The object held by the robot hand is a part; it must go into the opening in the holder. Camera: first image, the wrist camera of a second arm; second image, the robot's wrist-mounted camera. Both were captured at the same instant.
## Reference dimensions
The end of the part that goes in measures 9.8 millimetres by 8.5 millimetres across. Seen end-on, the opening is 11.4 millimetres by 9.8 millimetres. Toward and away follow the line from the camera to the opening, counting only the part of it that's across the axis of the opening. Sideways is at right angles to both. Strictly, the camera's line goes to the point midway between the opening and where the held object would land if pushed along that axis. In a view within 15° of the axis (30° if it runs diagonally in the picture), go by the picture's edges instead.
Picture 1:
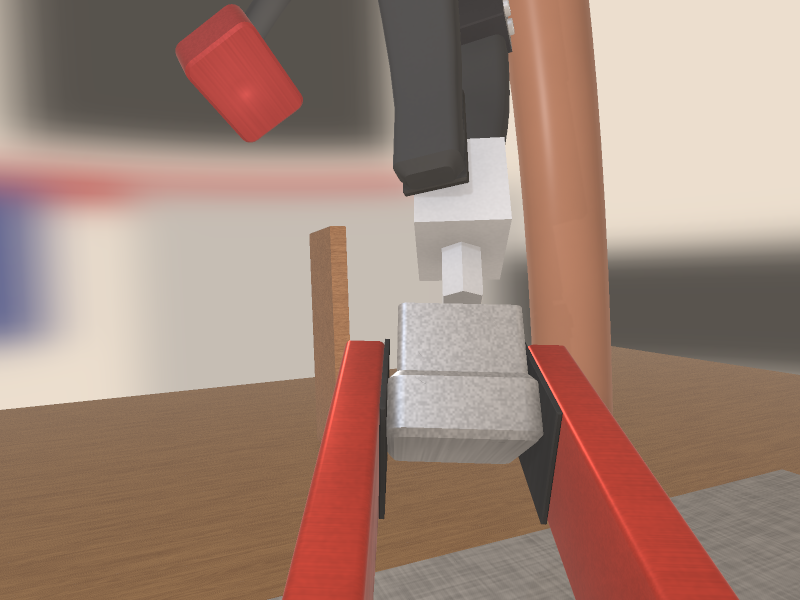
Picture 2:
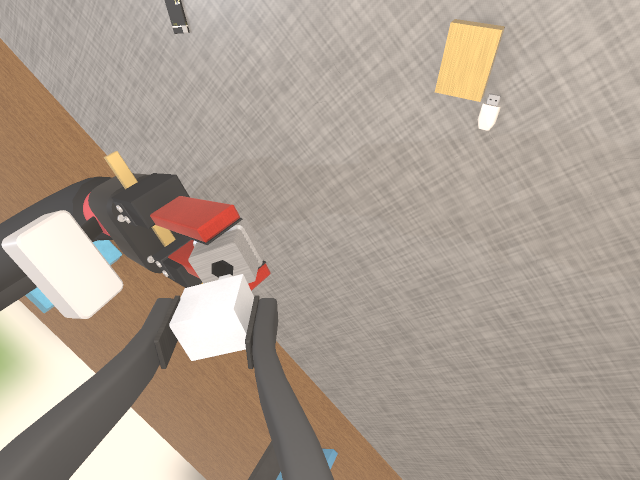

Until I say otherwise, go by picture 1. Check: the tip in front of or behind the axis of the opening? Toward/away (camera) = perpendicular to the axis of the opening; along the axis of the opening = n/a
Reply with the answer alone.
Behind
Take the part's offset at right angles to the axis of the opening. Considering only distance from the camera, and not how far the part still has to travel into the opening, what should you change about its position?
Move it closer to the camera
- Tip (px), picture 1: [462, 300]
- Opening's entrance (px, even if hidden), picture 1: [453, 329]
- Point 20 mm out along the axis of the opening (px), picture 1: [451, 244]
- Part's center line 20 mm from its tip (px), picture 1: [459, 223]
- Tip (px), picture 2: [228, 282]
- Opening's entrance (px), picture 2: [222, 269]
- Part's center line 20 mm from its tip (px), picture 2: [219, 312]
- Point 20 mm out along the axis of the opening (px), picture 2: [212, 297]
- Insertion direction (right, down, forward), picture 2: [0.00, -0.51, 0.86]
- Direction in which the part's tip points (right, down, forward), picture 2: [0.00, -0.51, 0.86]
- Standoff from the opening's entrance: 0.0083 m
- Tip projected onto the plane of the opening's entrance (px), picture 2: [231, 271]
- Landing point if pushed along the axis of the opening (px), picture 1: [463, 336]
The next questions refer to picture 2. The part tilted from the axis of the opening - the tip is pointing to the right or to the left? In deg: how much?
0 deg
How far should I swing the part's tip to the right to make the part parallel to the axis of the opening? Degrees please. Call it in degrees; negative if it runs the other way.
0
